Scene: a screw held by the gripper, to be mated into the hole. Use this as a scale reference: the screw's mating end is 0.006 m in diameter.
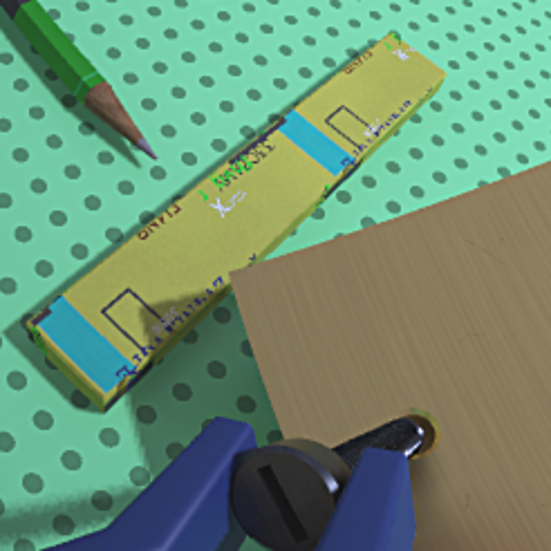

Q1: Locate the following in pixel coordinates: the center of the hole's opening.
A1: (413, 433)
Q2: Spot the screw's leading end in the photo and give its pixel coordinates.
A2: (404, 437)
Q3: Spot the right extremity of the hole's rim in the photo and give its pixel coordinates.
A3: (435, 435)
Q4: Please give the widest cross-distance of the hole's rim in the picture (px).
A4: 44
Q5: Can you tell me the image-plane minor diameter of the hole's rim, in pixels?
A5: 40
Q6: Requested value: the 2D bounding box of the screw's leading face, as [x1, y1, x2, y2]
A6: [384, 418, 424, 456]
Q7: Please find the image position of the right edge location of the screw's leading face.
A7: (424, 439)
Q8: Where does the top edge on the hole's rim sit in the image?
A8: (415, 413)
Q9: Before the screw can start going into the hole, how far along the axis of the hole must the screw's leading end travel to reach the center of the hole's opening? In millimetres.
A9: Can't tell exactly when looking along the axis: probably 0 to 14 mm. A look from the side would settle it.
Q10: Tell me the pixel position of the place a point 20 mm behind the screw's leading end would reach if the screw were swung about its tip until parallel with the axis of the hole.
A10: (390, 406)
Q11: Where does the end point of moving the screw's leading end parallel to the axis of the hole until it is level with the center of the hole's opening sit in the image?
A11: (410, 450)
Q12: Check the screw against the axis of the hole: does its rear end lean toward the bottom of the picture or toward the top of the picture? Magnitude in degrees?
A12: 21 deg down
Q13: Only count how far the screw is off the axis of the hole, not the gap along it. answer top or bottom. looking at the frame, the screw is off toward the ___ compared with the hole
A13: bottom
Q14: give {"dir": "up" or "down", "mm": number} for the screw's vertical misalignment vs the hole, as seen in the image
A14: {"dir": "down", "mm": 2.9}
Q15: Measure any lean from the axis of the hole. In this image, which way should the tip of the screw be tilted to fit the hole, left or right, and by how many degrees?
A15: Left, 9 degrees
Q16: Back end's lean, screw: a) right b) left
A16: b
